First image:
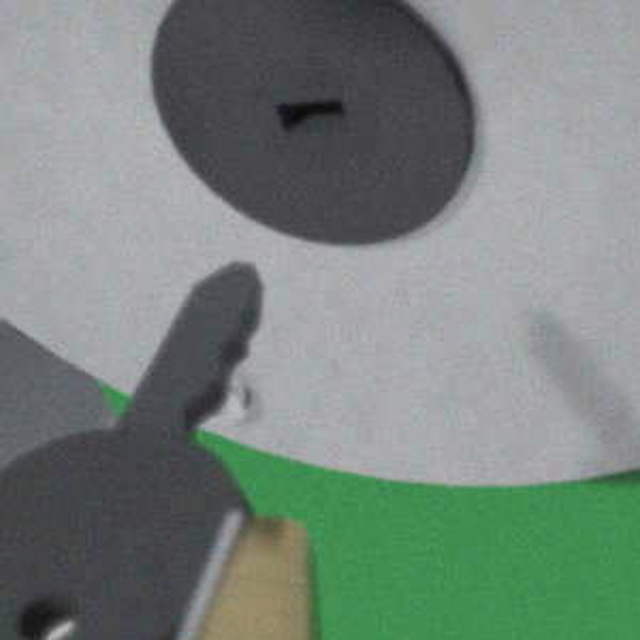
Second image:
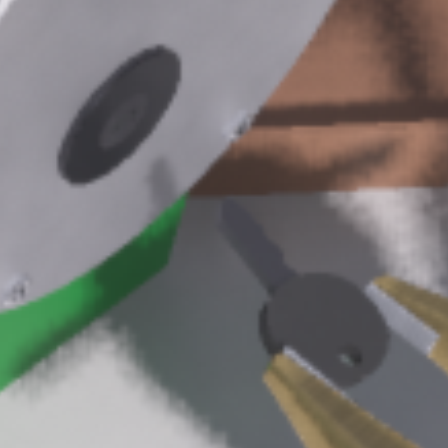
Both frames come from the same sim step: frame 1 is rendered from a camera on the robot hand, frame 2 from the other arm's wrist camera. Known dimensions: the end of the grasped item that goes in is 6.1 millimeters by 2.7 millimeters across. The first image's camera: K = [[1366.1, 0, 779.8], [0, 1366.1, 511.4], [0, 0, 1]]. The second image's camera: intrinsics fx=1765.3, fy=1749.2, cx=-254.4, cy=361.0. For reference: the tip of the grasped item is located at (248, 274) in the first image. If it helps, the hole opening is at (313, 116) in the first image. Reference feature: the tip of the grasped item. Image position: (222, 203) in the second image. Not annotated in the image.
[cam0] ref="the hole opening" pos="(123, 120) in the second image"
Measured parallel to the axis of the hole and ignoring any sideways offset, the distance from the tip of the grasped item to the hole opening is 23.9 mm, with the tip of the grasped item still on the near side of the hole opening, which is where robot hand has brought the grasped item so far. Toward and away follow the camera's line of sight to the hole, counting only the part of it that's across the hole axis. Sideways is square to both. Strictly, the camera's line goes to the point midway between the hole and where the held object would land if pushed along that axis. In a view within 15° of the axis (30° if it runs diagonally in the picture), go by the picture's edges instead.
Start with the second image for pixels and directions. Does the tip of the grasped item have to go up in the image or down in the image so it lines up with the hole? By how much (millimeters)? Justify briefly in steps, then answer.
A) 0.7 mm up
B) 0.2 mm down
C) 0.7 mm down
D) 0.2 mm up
Tip at (222, 203), hole at (123, 120)
Gap along the axis ≈ 23.9 mm
Pushed straight in, it lands at (123, 124)
Its miss has a component of 3.9 px down in the image
Scale that way ≈ 5.67 px/mm
Offset = 3.9 / 5.67 = 0.7 mm
Answer: A
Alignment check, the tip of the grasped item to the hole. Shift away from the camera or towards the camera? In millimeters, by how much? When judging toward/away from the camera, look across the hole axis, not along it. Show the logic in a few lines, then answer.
The second image: tip at (222, 203), hole at (123, 120)
The first image: tip at (248, 274), hole at (313, 116)
Let g be the gap along the axis, d the offset away from the second image's camera, and s the offset downward in the second image
s ≈ 0.7 mm
In the second image it looks 22.6 mm out along the axis: 0.93 g + 0.38 d = 22.6
In the first image it looks 0.8 mm across the axis (right is positive): 0.96 d - 0.27 s = 0.8
Solving: g = 23.9 mm, d = 1.0 mm
Answer: 1.0 mm towards
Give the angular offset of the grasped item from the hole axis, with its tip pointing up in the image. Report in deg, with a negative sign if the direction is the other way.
+13
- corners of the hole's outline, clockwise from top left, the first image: (274, 104), (342, 99), (351, 128), (285, 133)
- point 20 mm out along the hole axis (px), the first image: (255, 234)
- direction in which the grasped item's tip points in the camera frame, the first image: [0.15, -0.80, 0.58]
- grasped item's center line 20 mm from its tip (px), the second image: (292, 291)
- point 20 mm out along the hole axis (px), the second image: (207, 185)
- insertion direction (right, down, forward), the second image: [-0.63, -0.64, 0.44]
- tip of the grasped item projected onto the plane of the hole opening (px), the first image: (318, 128)
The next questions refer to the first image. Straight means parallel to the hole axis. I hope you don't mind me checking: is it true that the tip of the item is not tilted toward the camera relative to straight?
No
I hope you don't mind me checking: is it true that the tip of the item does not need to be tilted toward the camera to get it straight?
Yes
